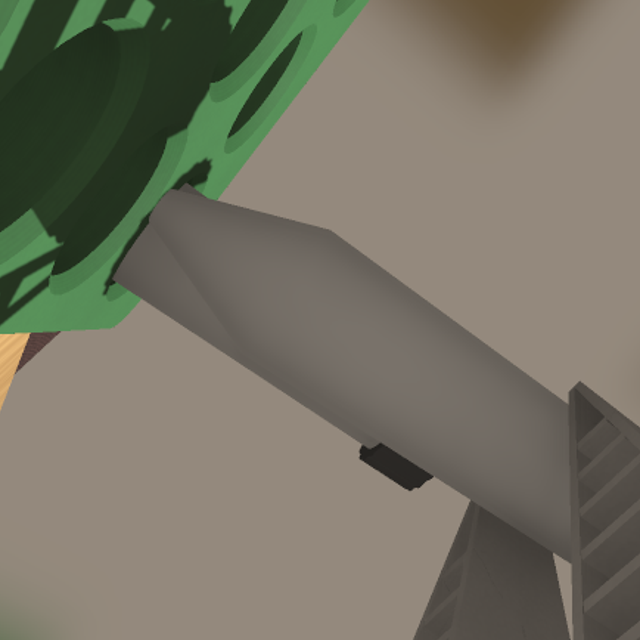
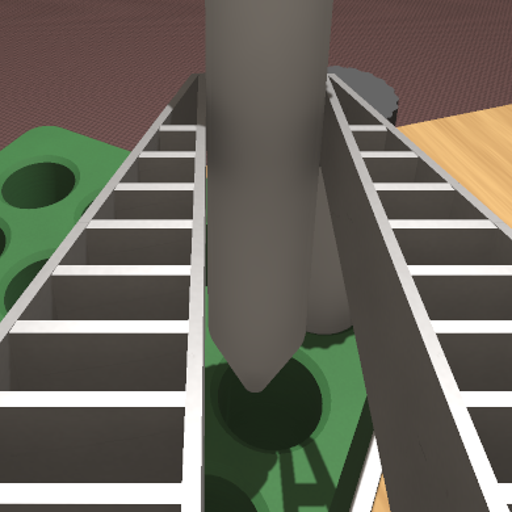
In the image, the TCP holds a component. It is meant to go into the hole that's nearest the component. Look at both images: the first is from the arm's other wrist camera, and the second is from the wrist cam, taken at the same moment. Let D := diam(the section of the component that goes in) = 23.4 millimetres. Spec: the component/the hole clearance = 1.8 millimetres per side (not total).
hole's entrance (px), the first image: (122,209)
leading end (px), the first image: (160,205)
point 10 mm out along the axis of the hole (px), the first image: (184,252)
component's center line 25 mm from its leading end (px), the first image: (308,306)
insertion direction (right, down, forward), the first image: [-0.77, -0.57, -0.30]
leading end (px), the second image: (254,382)
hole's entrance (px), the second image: (270,392)
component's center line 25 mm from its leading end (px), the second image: (257,310)
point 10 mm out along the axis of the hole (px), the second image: (271,366)
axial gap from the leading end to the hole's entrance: 4.0 mm
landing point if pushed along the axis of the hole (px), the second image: (254,392)
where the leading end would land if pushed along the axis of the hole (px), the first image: (135,187)
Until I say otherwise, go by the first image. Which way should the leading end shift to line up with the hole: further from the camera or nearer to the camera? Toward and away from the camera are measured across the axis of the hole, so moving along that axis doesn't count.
further
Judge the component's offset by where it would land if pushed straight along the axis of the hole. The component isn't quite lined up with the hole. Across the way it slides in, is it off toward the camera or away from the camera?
toward
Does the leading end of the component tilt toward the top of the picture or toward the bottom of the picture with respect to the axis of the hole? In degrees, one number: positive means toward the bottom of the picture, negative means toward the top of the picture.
1
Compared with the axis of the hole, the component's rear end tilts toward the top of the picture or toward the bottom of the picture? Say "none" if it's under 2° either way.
none
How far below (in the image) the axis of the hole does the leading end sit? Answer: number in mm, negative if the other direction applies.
-3.7
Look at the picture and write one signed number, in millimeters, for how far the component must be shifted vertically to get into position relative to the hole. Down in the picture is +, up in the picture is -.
+3.7 mm
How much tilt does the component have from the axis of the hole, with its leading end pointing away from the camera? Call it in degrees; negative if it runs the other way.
-1
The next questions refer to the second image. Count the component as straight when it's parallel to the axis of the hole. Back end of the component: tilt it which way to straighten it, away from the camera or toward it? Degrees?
Toward the camera, 2°
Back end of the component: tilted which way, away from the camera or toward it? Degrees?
Away from the camera, 2°
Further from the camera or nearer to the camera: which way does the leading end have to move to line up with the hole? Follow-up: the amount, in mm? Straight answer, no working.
0.6 mm further
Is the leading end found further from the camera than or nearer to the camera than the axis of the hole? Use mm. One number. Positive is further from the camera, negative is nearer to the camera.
-0.6
